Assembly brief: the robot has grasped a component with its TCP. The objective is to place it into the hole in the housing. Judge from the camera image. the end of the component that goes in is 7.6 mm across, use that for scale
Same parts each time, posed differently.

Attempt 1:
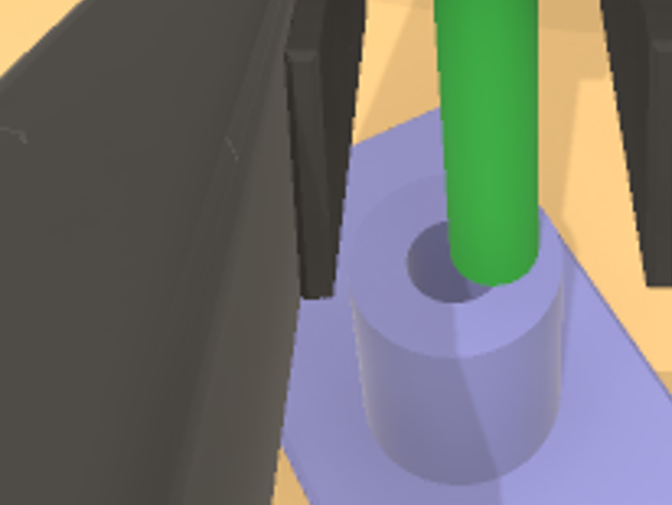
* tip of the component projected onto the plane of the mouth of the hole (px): (494, 248)

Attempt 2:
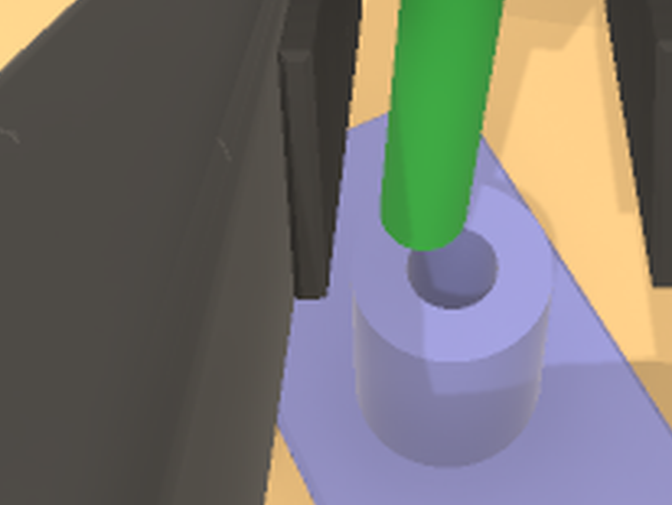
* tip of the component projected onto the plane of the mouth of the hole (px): (422, 259)

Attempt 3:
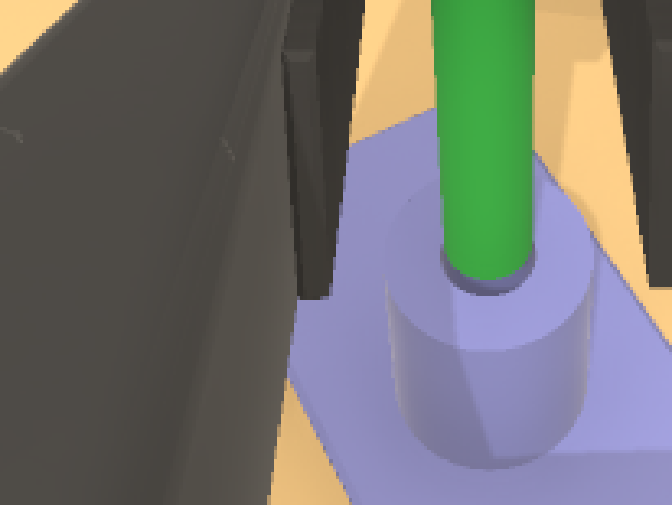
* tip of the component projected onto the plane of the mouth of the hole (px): (488, 254)

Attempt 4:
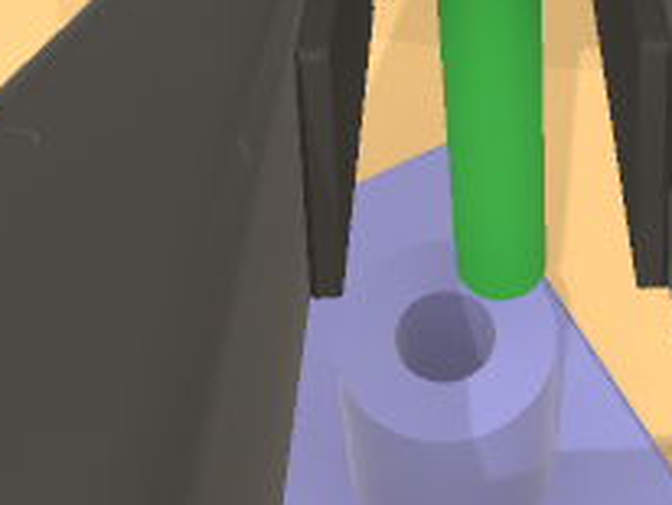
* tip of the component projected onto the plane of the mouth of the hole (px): (501, 266)

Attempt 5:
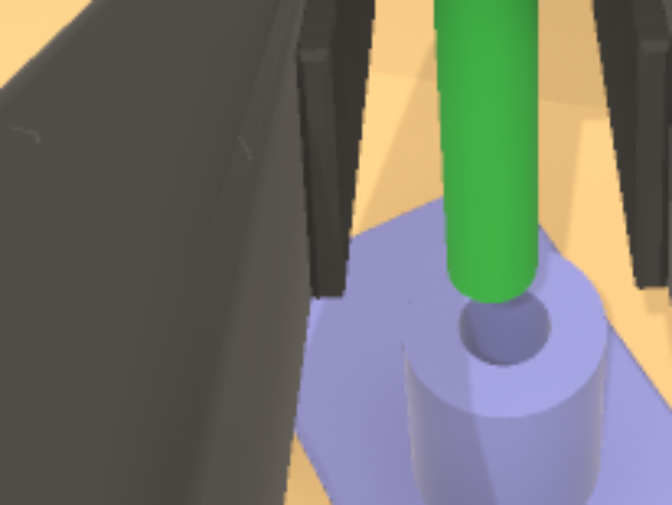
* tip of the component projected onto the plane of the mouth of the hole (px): (494, 342)

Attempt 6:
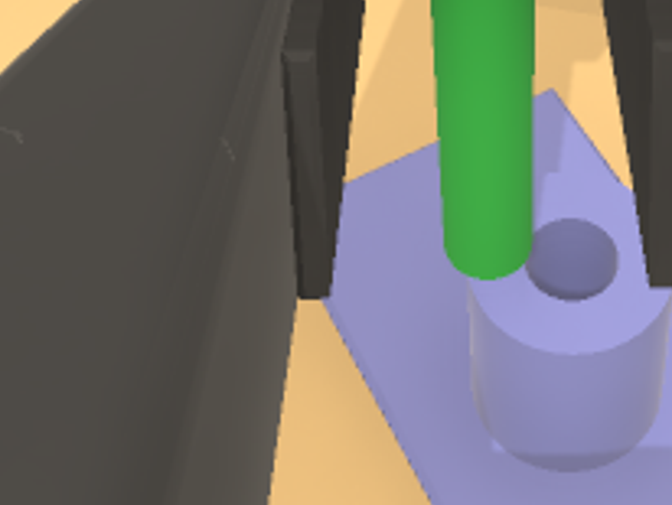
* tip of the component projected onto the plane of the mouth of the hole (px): (488, 264)

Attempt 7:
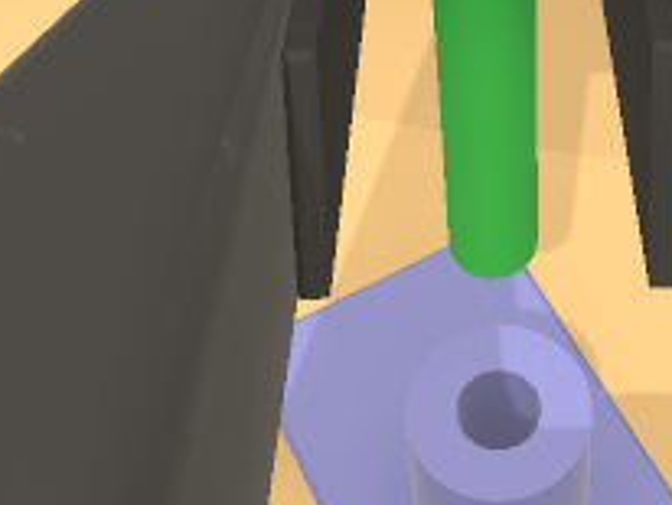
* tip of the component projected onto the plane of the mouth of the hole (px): (497, 409)
